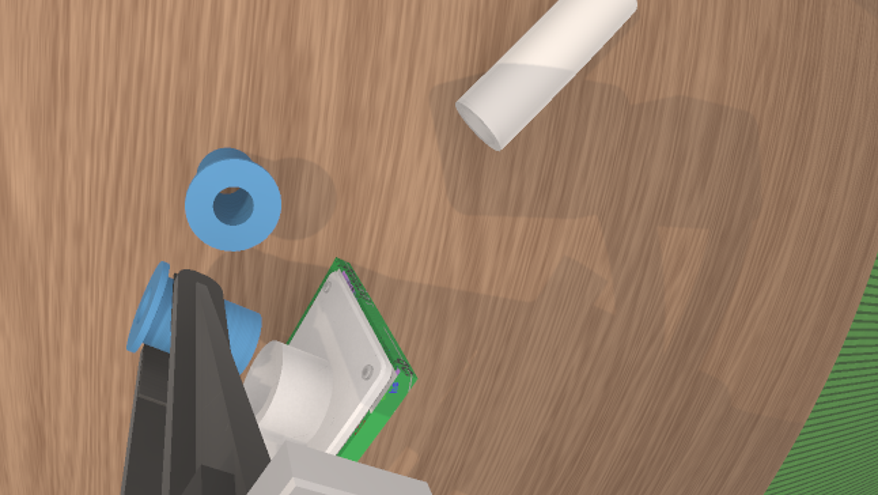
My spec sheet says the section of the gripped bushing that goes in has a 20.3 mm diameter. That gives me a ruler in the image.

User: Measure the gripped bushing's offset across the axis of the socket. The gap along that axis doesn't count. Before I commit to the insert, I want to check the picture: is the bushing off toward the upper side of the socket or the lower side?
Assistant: It's off toward the upper side in the picture.
